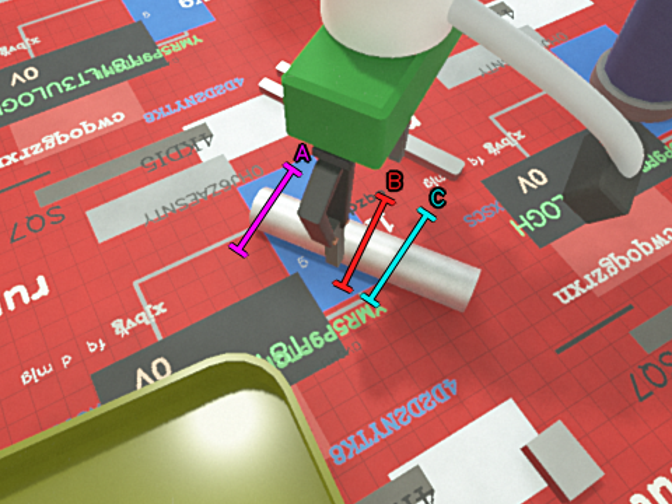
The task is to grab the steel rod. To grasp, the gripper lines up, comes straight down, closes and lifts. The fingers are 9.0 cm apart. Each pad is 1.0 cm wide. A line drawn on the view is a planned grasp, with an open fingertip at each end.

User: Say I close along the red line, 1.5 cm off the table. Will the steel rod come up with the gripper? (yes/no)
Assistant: yes
